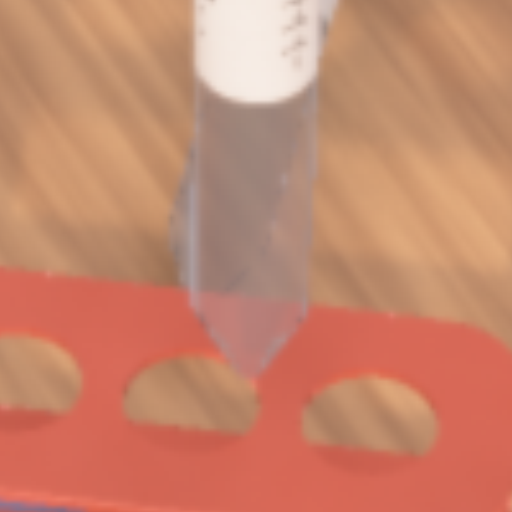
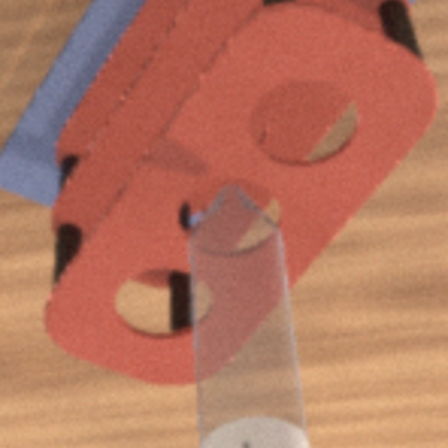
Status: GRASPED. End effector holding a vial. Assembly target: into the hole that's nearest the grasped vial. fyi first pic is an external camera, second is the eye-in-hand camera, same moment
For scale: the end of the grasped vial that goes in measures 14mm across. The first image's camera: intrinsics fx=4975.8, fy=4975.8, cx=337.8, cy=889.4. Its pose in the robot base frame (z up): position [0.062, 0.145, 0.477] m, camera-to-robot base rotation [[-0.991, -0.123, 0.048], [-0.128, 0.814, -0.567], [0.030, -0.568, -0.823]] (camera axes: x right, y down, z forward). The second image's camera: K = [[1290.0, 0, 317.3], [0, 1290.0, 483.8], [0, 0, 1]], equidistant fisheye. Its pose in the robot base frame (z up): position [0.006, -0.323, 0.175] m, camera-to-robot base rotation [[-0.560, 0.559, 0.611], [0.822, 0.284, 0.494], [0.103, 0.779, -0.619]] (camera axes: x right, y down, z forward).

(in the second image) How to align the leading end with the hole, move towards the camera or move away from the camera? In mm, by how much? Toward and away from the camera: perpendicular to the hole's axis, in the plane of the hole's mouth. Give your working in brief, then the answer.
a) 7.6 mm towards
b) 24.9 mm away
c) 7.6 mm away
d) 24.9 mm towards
The second image: leading end at (230, 192), hole at (229, 218)
The first image: leading end at (249, 367), hole at (191, 400)
Let g be the gap along the axis, d the offset away from the second image's camera, and s the offset to the right in the second image
s ≈ 0.6 mm
In the second image it looks -4.1 mm out along the axis: 0.64 g + 0.77 d = -4.1
In the first image it looks 4.0 mm out along the axis: 0.65 g - 0.35 d - 0.68 s = 4.0
Solving: g = 2.7 mm, d = -7.6 mm
So: c

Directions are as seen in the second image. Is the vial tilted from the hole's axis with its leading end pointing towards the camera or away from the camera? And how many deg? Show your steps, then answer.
If it were straight, the vial would be seen about 38° from end-on
It's seen about 38° from end-on
Its back end leans 38 - 38 = 0°
So: 0°

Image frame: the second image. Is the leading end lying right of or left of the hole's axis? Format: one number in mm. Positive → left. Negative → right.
-0.6
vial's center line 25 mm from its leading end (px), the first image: (252, 228)
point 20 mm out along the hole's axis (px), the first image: (192, 290)
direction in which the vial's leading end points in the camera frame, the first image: [-0.03, 0.57, 0.82]
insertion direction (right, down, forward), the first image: [-0.03, 0.57, 0.82]
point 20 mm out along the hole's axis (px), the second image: (236, 302)
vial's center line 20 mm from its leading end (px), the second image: (238, 277)
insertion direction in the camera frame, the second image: [-0.10, -0.78, 0.62]
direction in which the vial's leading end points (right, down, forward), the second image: [-0.10, -0.78, 0.62]
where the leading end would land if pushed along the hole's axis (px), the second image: (230, 182)
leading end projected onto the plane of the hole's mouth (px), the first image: (248, 382)

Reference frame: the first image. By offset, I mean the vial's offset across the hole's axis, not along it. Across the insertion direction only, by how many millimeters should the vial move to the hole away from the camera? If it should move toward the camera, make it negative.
-3.0 mm

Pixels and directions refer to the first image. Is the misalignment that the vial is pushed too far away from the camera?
Yes
